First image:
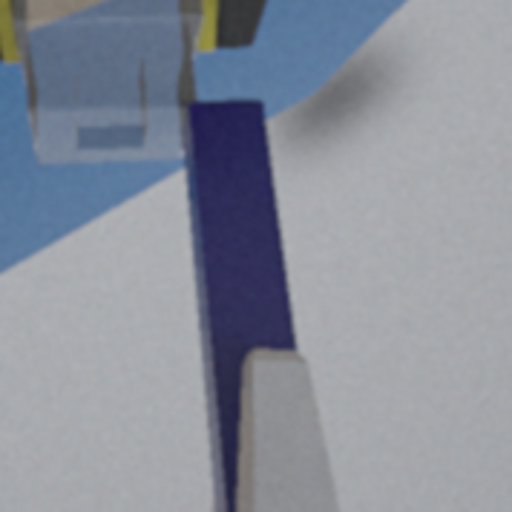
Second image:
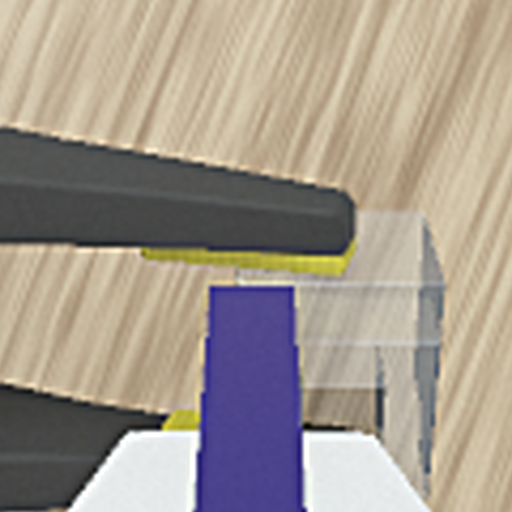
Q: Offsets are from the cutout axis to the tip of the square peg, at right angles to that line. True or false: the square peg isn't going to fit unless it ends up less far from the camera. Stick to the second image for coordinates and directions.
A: False
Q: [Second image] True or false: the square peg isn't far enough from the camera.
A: True
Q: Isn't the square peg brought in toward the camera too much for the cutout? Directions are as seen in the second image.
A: Yes
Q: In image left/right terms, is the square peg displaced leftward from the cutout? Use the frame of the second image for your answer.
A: Yes
